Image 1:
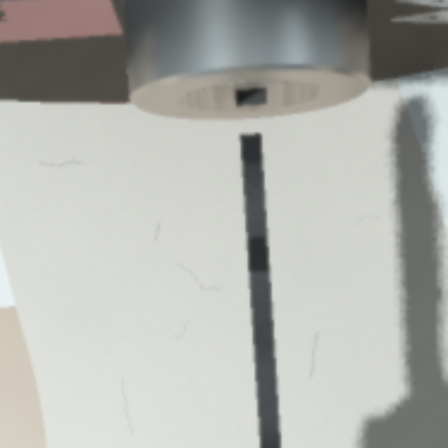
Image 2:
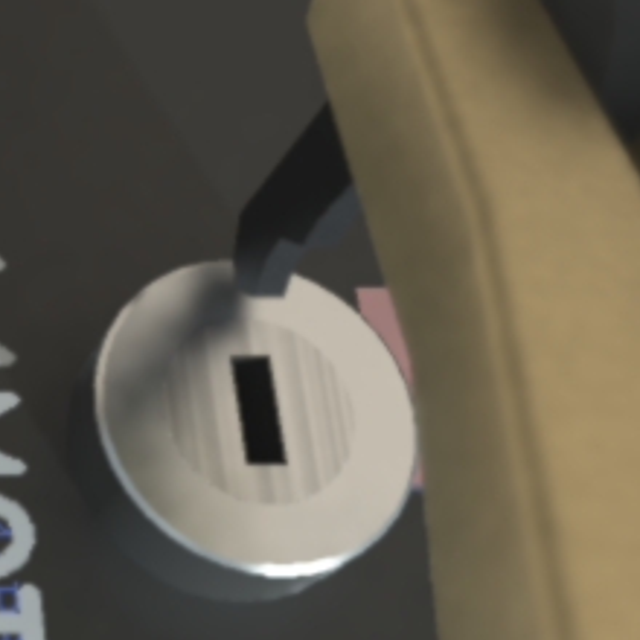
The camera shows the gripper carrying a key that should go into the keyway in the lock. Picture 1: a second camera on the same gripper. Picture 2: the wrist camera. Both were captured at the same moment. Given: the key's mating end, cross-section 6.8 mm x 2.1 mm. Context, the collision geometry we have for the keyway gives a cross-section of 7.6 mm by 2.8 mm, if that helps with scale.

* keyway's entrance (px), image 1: (250, 96)
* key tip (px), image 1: (250, 135)
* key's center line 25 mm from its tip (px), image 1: (267, 396)
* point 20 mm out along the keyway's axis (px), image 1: (264, 319)
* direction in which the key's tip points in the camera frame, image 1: [-0.07, -1.00, -0.06]
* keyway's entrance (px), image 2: (257, 409)
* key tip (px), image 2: (249, 275)
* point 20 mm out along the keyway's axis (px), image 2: (359, 312)
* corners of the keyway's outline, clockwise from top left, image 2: (228, 355), (270, 355), (287, 465), (245, 465)
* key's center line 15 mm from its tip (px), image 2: (320, 192)
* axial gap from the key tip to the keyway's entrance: 1.9 mm
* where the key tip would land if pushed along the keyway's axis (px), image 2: (241, 284)
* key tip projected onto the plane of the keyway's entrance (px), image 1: (249, 115)
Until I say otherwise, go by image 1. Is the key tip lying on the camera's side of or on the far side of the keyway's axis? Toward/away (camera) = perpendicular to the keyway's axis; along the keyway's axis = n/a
far side
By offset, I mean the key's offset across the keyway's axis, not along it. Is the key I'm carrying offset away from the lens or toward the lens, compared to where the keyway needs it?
It's offset away from the lens.
